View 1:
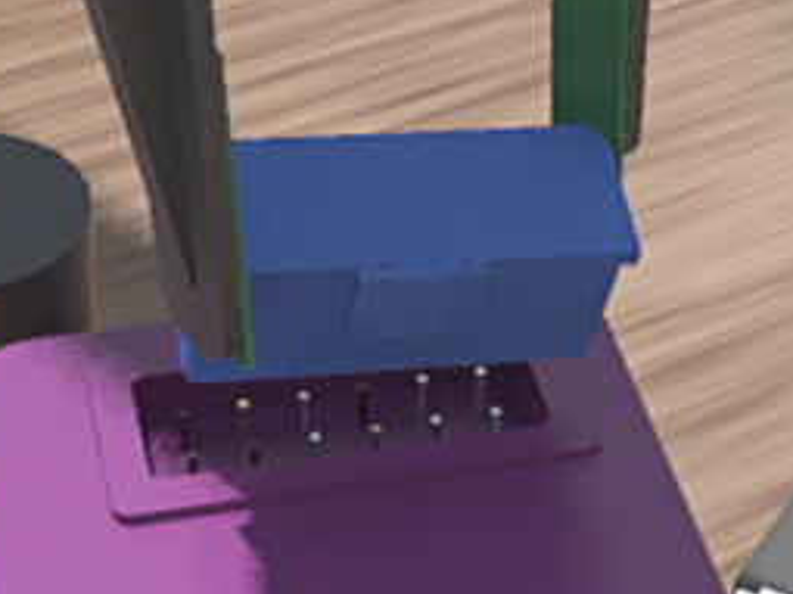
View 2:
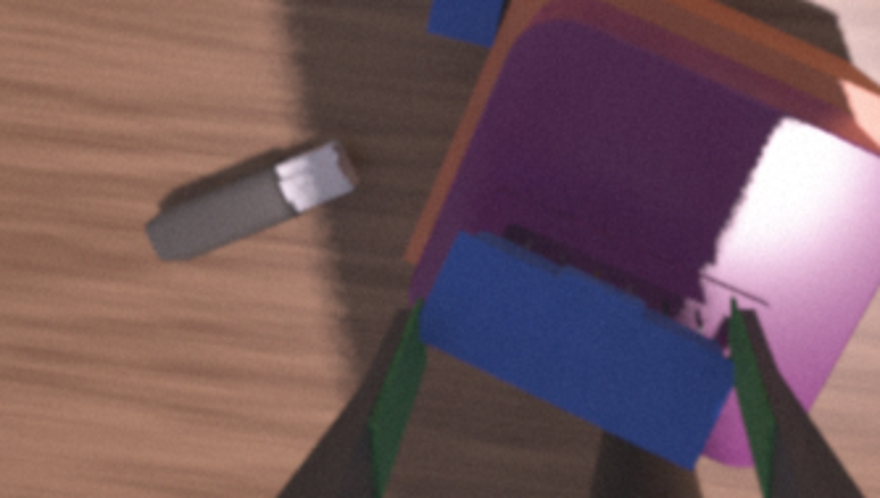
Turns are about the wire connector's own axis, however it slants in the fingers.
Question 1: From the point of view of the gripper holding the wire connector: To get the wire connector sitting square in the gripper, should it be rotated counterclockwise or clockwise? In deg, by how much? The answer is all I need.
Counterclockwise, 26°
